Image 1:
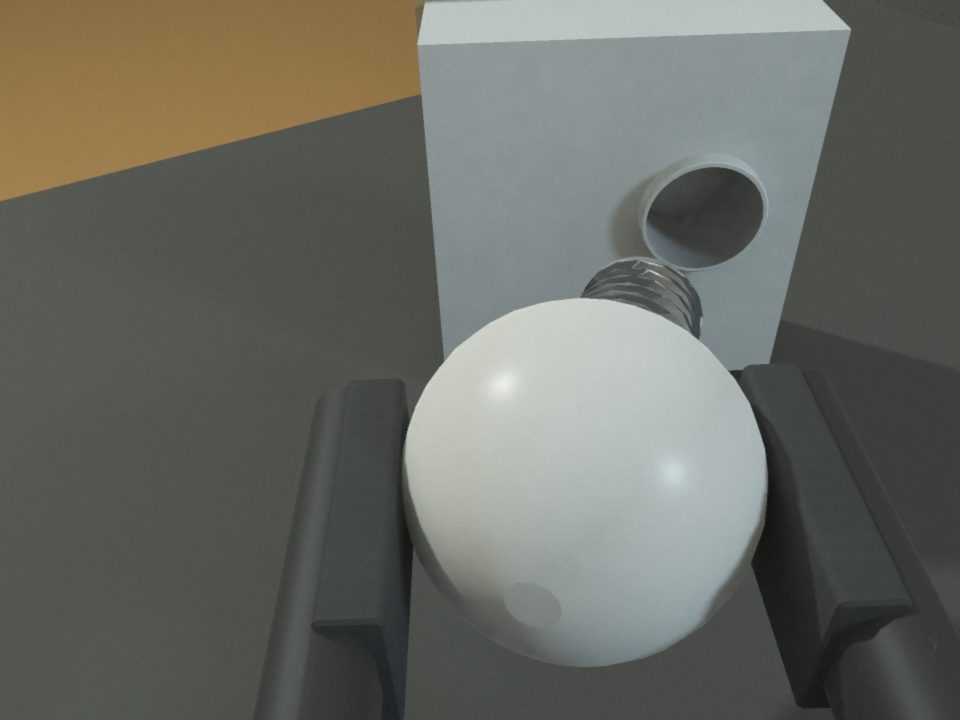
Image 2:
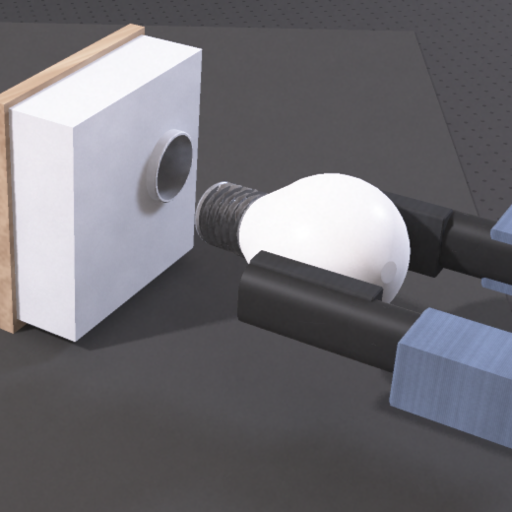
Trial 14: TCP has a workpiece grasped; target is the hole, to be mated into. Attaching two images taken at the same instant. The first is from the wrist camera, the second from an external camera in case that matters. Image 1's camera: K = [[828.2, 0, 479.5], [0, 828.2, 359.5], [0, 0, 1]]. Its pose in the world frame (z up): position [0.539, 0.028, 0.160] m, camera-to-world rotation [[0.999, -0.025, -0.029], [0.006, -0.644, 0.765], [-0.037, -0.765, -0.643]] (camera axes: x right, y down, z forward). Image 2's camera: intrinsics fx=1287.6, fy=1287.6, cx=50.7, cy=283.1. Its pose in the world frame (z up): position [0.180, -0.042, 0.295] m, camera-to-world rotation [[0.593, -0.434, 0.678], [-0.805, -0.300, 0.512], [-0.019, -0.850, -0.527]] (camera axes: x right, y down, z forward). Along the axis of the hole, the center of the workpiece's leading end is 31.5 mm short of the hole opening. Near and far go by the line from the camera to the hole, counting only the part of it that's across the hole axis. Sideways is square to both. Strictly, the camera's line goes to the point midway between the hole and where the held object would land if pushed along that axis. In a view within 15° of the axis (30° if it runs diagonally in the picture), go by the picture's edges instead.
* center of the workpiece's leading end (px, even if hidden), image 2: [218, 212]
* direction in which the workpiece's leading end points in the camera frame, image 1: [0.32, -0.49, 0.81]
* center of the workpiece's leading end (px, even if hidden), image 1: [641, 310]
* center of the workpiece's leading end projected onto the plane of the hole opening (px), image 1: [622, 231]
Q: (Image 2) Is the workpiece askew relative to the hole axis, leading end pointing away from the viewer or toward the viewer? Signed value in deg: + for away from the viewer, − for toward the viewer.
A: 20
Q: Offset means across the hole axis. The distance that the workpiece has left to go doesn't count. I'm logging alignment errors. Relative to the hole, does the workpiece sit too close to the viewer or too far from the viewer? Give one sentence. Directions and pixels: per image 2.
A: It sits too close to the viewer.
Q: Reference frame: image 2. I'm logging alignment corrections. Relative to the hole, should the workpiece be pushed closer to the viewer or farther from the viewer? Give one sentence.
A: It should be pushed farther from the viewer.
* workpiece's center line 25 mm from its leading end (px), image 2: [263, 228]
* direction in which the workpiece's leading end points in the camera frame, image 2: [-0.57, -0.28, 0.77]
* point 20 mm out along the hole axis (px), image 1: [722, 267]
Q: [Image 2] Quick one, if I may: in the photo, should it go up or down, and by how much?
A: Up, 12 mm
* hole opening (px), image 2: [175, 167]
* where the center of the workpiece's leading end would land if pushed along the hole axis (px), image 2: [149, 191]
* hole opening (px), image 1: [704, 219]
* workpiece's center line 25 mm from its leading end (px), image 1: [619, 369]
